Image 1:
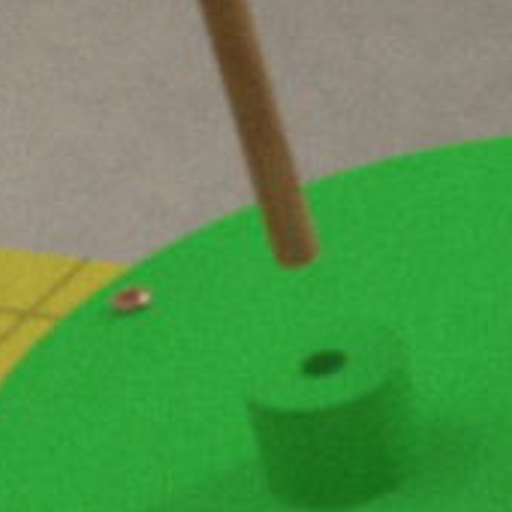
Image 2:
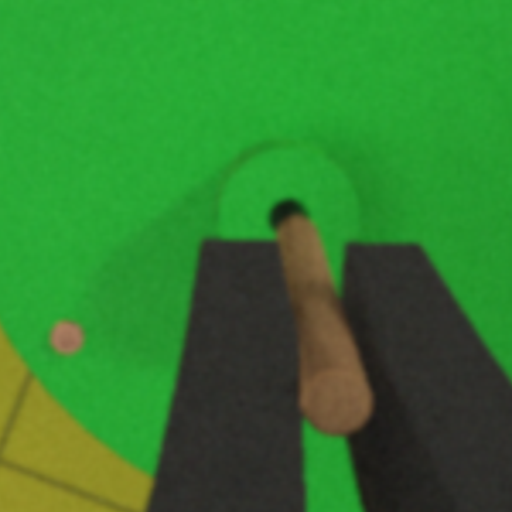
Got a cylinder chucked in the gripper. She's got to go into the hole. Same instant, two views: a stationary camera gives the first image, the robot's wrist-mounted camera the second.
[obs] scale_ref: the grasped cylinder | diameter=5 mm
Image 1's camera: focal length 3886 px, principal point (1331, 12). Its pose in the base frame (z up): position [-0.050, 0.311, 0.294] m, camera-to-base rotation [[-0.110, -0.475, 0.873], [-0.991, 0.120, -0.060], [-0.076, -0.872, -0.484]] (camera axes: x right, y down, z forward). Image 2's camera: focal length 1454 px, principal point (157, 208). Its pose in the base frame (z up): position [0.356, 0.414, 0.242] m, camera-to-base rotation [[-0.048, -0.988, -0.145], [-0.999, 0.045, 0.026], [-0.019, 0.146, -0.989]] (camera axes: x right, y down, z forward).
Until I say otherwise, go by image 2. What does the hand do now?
Swing the cylinder's rear end 2.2 deg to the right, pivoting on its tip. Then slide it straight in.
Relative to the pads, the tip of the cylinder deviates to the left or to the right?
Right
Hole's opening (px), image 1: (322, 362)
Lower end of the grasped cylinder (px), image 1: (297, 258)
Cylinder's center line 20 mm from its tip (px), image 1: (252, 104)
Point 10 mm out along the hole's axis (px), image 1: (304, 288)
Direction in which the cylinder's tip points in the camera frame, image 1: [0.11, 0.87, 0.49]
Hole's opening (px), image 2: (288, 219)
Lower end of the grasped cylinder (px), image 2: (297, 237)
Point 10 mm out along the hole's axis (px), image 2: (294, 231)
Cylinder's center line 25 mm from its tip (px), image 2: (306, 277)
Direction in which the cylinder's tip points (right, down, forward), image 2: [0.06, -0.15, 0.99]
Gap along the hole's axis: 14 mm
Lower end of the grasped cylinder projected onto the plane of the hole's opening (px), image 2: (289, 219)
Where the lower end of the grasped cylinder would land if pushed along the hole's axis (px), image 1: (323, 362)
